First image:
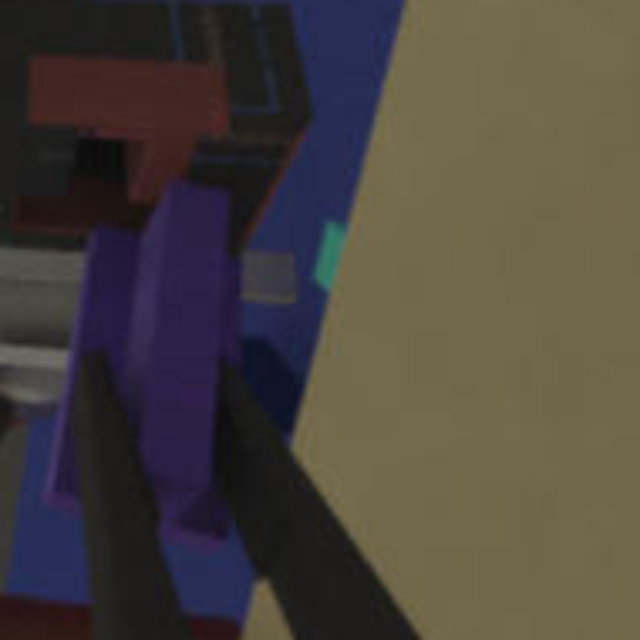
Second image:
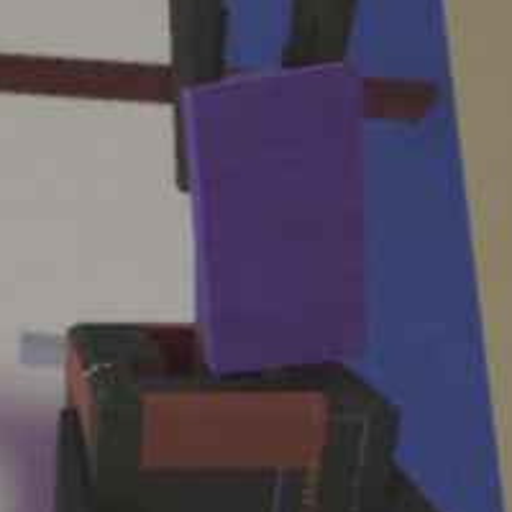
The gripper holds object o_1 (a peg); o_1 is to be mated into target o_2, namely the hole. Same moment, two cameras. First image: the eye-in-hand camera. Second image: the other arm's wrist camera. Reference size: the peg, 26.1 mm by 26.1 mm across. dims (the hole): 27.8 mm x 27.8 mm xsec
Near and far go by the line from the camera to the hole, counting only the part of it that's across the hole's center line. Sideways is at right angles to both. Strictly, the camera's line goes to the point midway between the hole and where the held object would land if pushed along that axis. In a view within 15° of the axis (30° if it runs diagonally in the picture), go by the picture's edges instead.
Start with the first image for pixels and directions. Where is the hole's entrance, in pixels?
[101, 189]
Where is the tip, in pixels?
[176, 227]
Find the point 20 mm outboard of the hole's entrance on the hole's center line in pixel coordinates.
[106, 288]
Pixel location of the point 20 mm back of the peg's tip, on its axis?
[166, 326]
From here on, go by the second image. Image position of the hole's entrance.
[188, 349]
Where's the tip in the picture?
[266, 339]
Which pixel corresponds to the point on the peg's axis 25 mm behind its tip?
[258, 214]
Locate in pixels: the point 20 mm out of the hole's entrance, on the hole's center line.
[196, 253]
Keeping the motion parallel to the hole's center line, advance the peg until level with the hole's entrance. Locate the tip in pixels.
[263, 357]
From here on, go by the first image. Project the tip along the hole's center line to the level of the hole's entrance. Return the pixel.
[174, 209]
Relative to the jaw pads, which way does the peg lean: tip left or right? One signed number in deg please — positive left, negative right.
-15.6
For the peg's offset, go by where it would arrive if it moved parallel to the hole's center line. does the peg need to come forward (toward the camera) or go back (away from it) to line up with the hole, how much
forward, 7 mm
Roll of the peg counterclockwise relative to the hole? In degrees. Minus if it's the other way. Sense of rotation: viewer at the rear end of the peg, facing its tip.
-4.0
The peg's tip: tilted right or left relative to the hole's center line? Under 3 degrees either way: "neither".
right
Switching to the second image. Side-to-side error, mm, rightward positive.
14 mm
